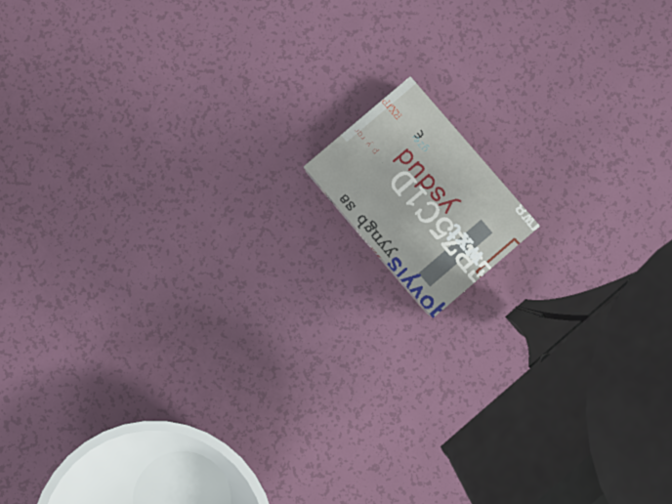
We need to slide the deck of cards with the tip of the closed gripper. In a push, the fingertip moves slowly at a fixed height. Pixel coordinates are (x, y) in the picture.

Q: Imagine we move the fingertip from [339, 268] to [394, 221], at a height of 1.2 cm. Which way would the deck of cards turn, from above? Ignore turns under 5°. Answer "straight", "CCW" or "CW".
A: straight
